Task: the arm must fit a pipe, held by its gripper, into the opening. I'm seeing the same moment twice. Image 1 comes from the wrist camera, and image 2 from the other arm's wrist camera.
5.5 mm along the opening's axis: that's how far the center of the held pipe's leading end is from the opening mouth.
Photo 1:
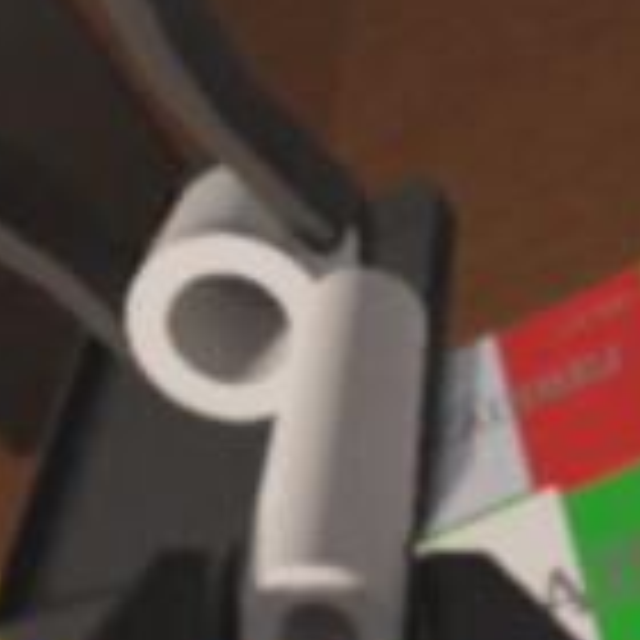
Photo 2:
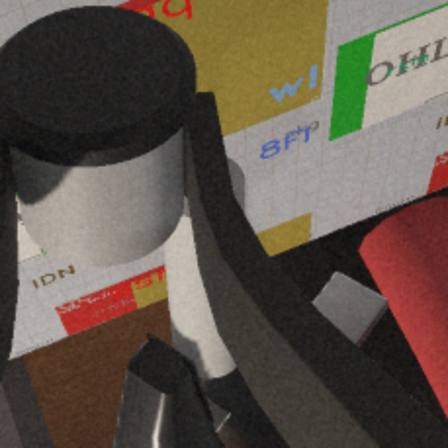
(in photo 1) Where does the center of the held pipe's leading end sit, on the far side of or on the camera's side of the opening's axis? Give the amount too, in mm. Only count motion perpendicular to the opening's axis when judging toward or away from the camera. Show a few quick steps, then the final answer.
Photo 1: tip at (362, 323), opening at (228, 329)
Photo 2: tip at (201, 183), opening at (101, 202)
Let g be the gap along the axis, d the offset away from photo 1's camera, and s the offset to the right in photo 1
s ≈ 12.3 mm
In photo 1 it looks -5.7 mm out along the axis: 0.53 g + 0.85 d - 0.06 s = -5.7
In photo 2 it looks -1.3 mm out along the axis: 0.66 g - 0.36 d - 0.66 s = -1.3
Solving: g = 5.3 mm, d = -9.2 mm
So: Camera's side, 9.2 mm
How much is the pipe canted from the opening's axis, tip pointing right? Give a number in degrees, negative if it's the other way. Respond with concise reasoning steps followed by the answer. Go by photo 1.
Tip at (362, 323)
30 mm back along its center line: (336, 506)
If it were straight, that would be at (311, 502)
The difference has a component of 25.1 px right
At about 12.4 px/mm, that's 25.1 / 12.4 = 2.0 mm
Its back end leans asin(2.0 / 30) = 4° that way, so its tip points left
So: -4
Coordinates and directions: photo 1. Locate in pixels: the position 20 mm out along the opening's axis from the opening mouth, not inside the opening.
(183, 434)
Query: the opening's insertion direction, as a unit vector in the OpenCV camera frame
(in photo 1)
[0.21, -0.46, 0.86]
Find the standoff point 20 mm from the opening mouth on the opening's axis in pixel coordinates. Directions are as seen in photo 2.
(110, 291)
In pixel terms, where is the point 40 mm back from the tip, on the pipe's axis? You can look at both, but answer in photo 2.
(207, 330)
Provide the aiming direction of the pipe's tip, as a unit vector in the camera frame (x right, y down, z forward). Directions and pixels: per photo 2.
[-0.15, -0.60, -0.79]
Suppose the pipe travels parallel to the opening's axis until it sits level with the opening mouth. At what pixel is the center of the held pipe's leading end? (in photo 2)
(201, 156)
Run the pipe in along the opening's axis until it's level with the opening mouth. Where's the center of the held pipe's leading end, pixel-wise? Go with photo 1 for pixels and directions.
(370, 296)
